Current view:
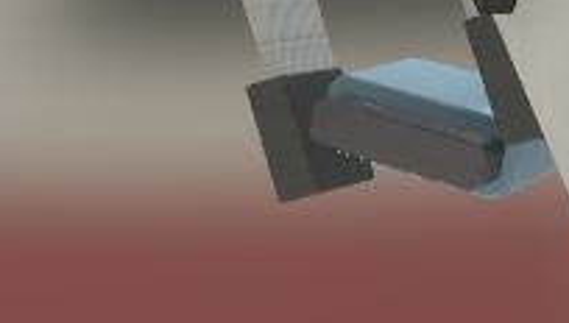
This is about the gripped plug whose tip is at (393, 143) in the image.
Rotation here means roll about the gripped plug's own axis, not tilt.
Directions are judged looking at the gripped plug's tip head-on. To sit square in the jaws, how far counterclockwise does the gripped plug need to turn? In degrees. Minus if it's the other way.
30
